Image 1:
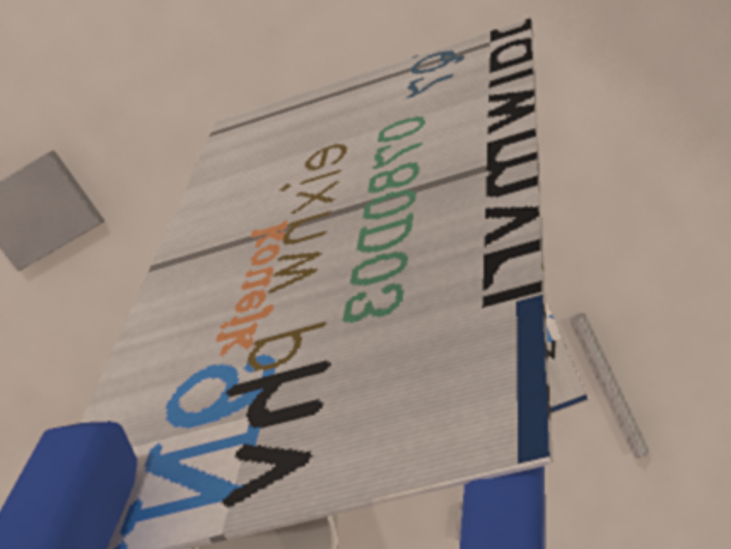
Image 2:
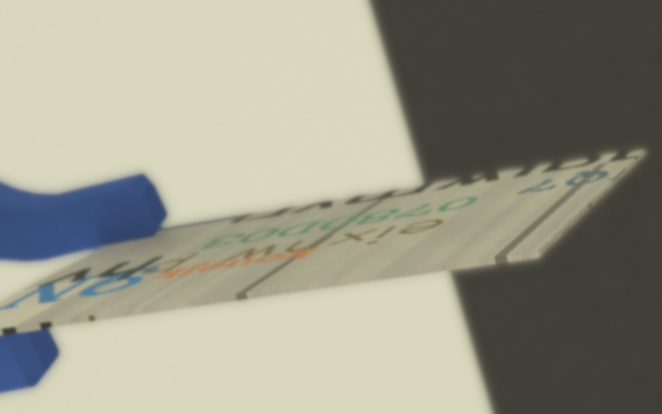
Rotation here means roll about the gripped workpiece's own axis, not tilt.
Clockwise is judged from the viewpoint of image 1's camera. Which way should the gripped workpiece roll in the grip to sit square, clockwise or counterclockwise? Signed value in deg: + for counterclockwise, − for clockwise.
-15

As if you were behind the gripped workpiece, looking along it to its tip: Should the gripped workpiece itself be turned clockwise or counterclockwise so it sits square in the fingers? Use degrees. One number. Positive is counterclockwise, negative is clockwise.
-15

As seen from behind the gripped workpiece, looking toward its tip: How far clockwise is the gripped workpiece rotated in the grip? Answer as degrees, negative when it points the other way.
-15

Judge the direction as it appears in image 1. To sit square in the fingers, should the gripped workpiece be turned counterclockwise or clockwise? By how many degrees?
Clockwise, 15°
